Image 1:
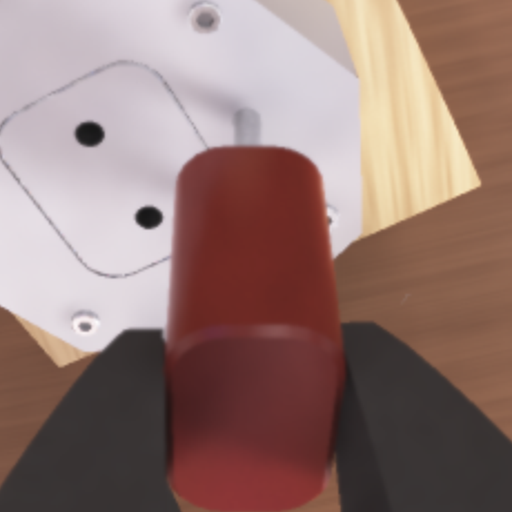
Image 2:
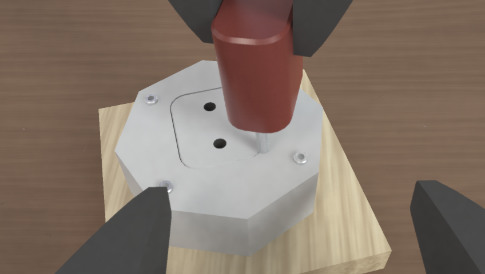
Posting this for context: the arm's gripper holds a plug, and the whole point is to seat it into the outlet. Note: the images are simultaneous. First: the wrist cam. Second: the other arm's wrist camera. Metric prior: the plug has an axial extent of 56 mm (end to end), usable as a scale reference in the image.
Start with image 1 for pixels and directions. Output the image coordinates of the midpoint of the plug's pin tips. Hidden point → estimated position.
x=245, y=167
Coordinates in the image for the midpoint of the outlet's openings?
x=120, y=176
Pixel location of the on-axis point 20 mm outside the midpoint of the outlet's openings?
x=116, y=252
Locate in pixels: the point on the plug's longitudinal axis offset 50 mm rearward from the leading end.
x=251, y=396
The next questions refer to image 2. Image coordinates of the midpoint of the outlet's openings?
x=214, y=124
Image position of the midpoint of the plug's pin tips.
x=269, y=129
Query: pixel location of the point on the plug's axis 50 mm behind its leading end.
x=259, y=18
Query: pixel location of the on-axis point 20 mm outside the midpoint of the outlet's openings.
x=209, y=86
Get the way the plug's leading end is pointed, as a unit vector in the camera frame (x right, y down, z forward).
[0.10, 0.63, 0.77]
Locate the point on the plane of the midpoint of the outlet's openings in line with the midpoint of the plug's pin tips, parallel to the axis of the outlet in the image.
x=269, y=130
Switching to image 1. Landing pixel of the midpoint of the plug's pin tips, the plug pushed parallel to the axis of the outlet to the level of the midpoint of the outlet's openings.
x=245, y=165
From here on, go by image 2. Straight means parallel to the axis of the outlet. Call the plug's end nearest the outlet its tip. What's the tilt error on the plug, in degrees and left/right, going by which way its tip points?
3.5° right
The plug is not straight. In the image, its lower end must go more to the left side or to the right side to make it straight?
left
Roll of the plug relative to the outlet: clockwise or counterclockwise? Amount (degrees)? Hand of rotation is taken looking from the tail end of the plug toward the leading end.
Clockwise, 27.9°
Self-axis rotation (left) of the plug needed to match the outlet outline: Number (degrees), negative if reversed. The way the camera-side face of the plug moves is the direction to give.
-27.9
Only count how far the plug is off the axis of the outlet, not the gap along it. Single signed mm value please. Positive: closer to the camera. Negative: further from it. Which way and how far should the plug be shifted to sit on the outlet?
-4.5
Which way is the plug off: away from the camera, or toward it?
toward
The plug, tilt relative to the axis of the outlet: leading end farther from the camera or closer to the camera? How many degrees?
Farther, 0.6°
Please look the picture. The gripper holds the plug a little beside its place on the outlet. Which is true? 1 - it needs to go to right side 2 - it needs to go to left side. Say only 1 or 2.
2
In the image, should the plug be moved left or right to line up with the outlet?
Left
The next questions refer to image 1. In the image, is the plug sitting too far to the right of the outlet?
Yes
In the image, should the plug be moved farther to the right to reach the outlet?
No
